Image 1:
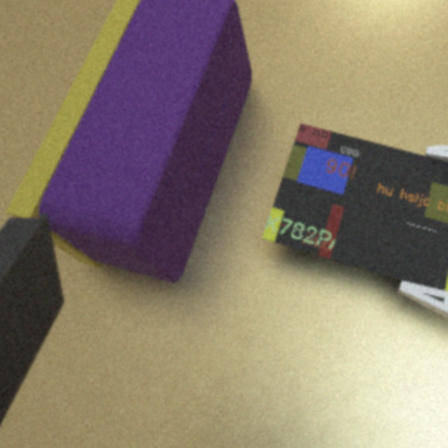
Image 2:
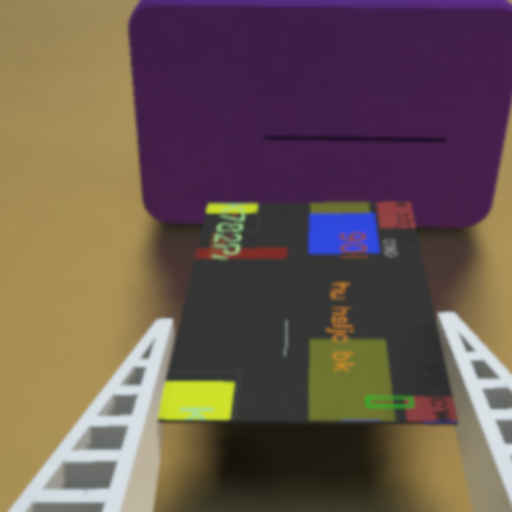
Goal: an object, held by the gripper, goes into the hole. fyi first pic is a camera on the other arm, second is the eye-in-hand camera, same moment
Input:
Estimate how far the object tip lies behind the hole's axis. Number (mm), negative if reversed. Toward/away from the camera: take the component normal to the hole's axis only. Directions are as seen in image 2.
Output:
2.5
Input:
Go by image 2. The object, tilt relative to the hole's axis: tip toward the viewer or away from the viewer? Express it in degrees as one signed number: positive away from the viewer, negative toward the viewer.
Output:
0
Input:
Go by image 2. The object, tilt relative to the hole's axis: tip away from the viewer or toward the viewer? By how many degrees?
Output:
0°
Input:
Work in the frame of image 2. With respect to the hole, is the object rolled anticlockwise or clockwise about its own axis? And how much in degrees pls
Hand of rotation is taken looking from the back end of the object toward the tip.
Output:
Anticlockwise, 3°
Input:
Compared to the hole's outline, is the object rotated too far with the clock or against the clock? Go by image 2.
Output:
against
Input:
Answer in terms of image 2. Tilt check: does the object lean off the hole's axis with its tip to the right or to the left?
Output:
Right
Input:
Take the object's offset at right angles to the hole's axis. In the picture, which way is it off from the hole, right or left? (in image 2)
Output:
left
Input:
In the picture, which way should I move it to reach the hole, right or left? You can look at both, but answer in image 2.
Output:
right
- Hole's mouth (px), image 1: (216, 126)
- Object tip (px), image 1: (282, 178)
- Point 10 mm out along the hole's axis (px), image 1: (237, 131)
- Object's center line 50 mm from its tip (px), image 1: (396, 210)
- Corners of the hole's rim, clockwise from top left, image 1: (234, 76), (235, 78), (196, 181), (195, 179)
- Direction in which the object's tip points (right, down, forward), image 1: [-0.95, -0.25, 0.18]
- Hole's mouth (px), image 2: (354, 138)
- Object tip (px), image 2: (308, 204)
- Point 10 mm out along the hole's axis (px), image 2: (356, 151)
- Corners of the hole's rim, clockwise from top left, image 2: (266, 135), (442, 137), (442, 142), (266, 139)
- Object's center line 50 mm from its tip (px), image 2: (306, 309)
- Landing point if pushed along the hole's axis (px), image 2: (304, 154)
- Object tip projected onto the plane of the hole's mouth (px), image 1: (207, 160)
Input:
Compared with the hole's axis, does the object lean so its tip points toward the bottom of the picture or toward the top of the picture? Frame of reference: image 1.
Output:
Up
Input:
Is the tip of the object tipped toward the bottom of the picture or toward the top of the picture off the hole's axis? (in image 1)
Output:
Up
